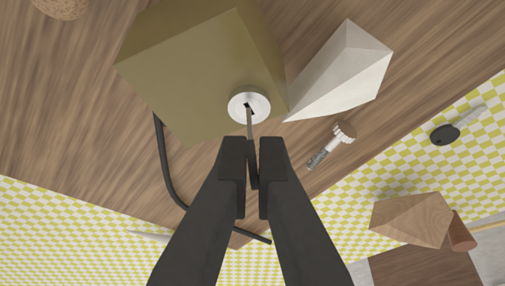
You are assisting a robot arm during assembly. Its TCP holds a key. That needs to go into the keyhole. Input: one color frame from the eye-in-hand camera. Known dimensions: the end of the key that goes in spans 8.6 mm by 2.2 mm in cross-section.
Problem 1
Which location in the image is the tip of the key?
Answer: [248, 110]

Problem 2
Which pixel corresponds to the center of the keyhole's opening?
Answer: [249, 109]

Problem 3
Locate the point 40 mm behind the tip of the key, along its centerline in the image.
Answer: [253, 173]

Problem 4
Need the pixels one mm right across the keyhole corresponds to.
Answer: 2.0

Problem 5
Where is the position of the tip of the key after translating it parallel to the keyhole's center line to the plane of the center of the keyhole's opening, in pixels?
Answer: [248, 105]

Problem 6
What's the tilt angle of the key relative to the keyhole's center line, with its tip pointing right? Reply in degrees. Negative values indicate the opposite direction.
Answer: -3

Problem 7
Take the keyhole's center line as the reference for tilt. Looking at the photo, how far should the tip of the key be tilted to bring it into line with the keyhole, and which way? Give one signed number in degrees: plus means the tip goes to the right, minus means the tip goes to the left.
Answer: 3°

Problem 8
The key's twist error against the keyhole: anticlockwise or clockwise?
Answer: The twist error is clockwise.

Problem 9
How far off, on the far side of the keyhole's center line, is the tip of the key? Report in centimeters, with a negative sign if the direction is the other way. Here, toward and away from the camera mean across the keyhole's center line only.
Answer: -0.3

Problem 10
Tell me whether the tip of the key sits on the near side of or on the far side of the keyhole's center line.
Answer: near side

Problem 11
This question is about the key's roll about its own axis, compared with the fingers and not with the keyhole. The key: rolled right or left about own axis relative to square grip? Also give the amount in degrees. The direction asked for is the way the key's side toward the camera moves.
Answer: left, 6°

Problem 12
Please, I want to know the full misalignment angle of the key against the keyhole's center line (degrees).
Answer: 3°
